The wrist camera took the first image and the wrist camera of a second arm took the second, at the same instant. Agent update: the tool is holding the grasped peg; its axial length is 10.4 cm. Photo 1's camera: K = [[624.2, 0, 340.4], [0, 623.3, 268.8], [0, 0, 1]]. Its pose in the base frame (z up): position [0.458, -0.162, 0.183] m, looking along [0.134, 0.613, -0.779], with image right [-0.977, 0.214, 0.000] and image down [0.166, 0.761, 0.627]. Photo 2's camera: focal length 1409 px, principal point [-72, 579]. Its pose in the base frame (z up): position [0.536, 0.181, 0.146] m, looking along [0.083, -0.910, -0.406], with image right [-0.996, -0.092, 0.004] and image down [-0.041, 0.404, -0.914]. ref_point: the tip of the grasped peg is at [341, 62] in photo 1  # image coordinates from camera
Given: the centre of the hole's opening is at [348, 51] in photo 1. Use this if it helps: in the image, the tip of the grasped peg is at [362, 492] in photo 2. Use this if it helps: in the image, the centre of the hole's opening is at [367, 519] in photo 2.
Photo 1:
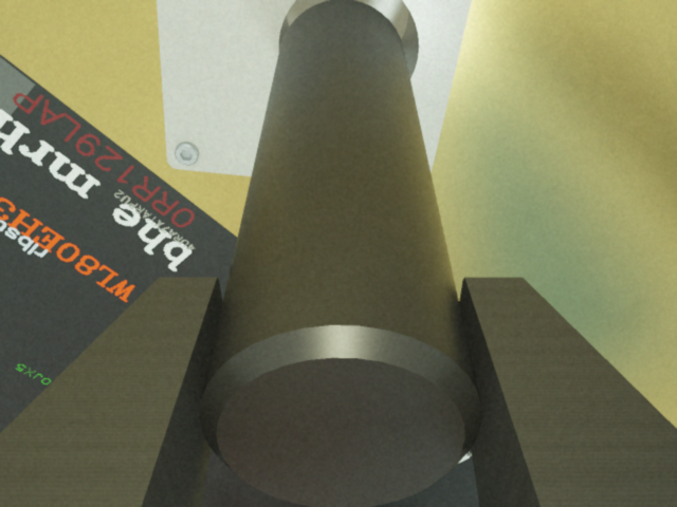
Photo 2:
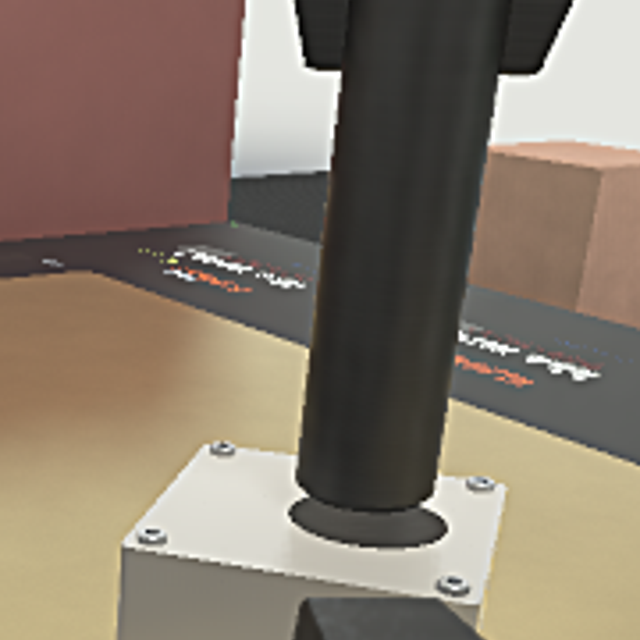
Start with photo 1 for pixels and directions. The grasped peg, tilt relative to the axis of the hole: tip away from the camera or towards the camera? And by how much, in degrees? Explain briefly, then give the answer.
Tip at [341, 62]
50 mm back along its center line: [341, 172]
If it were straight, that would be at [342, 172]
The difference has a component of 0.0 px towards the camera
At about 5.23 px/mm, that's 0.0 / 5.23 = 0.0 mm
Its rear end leans asin(0.0 / 50) = 0° that way
Answer: 0°
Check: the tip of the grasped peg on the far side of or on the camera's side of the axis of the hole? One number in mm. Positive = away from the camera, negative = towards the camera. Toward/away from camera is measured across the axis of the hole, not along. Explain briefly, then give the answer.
Photo 1: tip at [341, 62], hole at [348, 51]
Photo 2: tip at [362, 492], hole at [367, 519]
Let g be the gap along the axis, d the offset away from photo 1's camera, and s the offset to the right in photo 1
s ≈ -1.7 mm
In photo 1 it looks 2.3 mm out along the axis: 0.33 g + 0.94 d + 0.01 s = 2.3
In photo 2 it looks 5.6 mm out along the axis: 0.94 g - 0.35 d + 0.01 s = 5.6
Solving: g = 6.1 mm, d = 0.3 mm
Answer: 0.3
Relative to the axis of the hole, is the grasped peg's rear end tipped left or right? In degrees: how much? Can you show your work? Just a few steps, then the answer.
Tip at [341, 62]
50 mm back along its center line: [341, 172]
If it were straight, that would be at [342, 172]
The difference has a component of 0.7 px left
At about 5.98 px/mm, that's 0.7 / 5.98 = 0.1 mm
Its rear end leans asin(0.1 / 50) = 0° that way
Answer: 0°
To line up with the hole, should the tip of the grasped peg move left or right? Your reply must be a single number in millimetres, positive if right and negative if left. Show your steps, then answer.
Tip at [341, 62], hole at [348, 51]
Gap along the axis ≈ 6.1 mm
Pushed straight in, it lands at [341, 52]
Its miss has a component of 7.0 px left
Scale that way ≈ 4.22 px/mm
Offset = 7.0 / 4.22 = 1.7 mm
Answer: 1.7
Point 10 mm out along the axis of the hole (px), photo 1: [349, 66]
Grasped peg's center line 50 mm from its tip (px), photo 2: [394, 257]
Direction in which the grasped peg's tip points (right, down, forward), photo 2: [0.00, 0.91, 0.41]
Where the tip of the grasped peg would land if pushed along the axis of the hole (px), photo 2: [359, 518]
